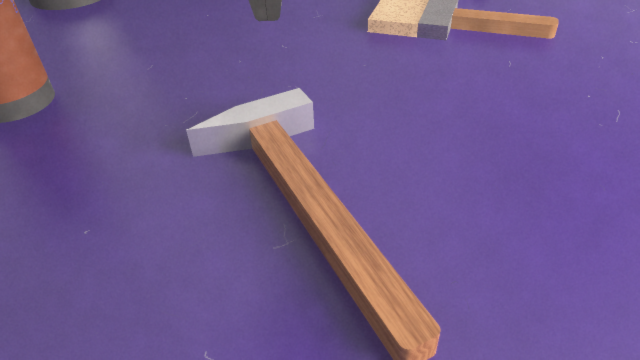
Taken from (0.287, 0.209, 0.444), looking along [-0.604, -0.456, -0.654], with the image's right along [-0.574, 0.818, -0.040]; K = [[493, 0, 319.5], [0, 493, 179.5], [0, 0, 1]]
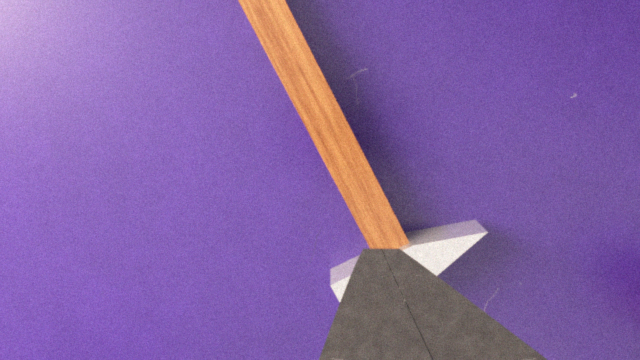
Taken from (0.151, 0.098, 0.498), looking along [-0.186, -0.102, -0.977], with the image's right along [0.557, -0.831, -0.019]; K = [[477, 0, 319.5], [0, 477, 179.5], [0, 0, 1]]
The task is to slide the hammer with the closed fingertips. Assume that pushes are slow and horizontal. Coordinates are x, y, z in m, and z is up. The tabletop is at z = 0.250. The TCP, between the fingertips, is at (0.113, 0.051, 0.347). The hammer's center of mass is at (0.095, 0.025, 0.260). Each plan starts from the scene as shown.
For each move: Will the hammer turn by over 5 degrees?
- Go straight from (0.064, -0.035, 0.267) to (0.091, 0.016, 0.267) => No
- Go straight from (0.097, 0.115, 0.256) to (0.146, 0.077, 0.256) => Yes
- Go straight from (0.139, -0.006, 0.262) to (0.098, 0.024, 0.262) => No
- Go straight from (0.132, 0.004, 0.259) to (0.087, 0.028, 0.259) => No
